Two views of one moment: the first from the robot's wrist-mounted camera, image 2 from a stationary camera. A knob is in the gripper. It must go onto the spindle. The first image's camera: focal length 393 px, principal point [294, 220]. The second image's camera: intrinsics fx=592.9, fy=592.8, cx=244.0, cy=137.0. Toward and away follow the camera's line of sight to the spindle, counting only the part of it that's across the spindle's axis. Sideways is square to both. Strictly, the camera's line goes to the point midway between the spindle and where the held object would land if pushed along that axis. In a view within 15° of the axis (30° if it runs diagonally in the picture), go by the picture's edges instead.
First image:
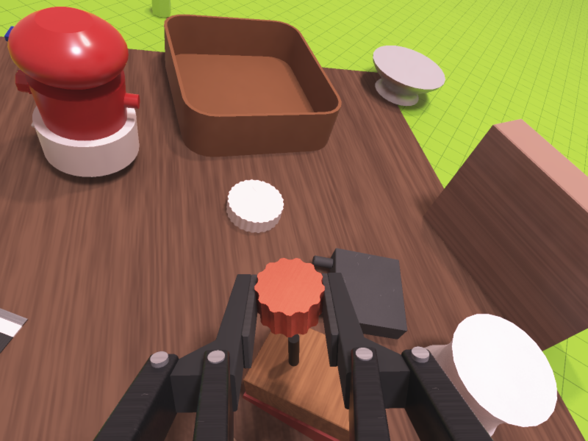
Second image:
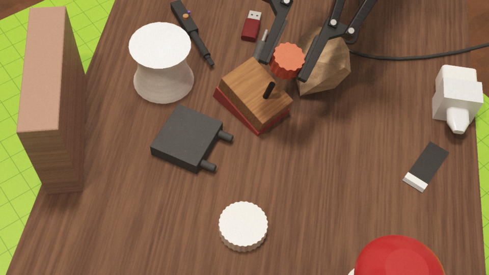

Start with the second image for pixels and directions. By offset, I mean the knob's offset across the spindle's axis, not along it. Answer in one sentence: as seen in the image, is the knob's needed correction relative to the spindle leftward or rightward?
Its needed correction is leftward.
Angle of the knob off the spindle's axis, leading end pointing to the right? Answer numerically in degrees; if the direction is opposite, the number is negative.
0
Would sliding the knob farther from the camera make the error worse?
Yes
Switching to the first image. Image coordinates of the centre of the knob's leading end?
[289, 307]
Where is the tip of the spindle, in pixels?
[293, 337]
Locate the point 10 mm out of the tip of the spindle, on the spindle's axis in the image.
[293, 326]
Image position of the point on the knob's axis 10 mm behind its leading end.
[289, 292]
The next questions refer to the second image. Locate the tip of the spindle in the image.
[272, 84]
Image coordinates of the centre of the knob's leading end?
[284, 65]
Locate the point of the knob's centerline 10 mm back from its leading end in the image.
[287, 59]
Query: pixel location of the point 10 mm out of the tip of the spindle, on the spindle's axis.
[275, 78]
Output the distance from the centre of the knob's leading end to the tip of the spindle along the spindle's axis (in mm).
28.1
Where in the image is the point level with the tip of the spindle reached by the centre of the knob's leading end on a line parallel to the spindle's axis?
[275, 82]
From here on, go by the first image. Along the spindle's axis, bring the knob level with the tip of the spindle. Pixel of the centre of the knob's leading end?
[290, 343]
